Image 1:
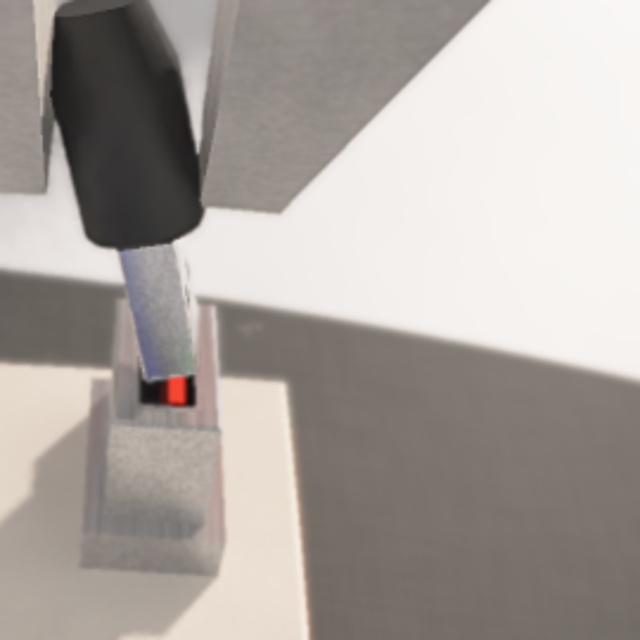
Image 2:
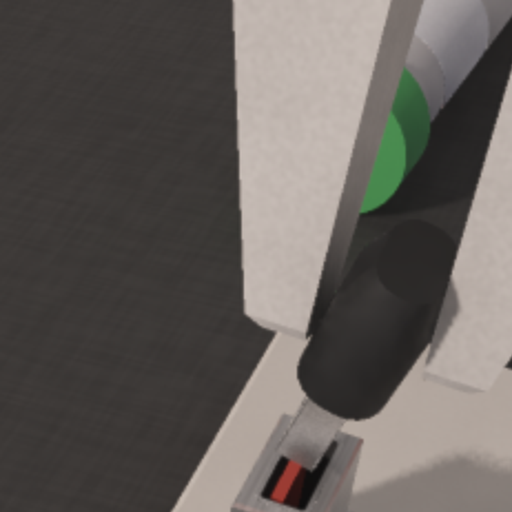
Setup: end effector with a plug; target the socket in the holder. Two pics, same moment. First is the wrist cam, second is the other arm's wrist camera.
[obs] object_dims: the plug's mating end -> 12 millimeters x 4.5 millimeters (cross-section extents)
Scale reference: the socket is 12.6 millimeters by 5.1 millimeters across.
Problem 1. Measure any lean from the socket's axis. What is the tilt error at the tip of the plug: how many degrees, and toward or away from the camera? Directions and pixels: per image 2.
17° away from the camera
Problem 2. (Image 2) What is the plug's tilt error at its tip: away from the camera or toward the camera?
The tip is off by 17° away from the camera.
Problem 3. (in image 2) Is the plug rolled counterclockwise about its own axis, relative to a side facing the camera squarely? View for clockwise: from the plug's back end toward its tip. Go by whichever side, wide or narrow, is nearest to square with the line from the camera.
Yes
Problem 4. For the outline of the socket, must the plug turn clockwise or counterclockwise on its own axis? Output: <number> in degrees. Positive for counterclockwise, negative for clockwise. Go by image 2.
1
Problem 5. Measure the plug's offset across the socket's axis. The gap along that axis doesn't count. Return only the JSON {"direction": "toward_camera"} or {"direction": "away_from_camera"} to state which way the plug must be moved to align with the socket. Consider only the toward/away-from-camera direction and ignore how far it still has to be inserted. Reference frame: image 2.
{"direction": "toward_camera"}
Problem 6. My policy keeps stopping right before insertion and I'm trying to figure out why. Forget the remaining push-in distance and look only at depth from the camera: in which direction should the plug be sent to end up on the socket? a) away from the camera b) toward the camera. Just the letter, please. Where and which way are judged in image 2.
b
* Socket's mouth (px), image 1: [167, 358]
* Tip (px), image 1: [172, 344]
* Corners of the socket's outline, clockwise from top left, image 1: [139, 311], [193, 315], [196, 409], [137, 405]
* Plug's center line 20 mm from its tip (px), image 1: [127, 124]
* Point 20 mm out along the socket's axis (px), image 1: [188, 174]
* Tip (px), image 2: [314, 421]
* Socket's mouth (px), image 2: [299, 469]
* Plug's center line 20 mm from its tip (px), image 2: [379, 321]
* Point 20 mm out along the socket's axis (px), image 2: [330, 321]
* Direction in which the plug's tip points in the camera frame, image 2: [-0.20, 0.45, 0.87]
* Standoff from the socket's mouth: 4.4 mm
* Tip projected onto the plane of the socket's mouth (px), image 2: [307, 452]
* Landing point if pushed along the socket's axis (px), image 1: [168, 381]
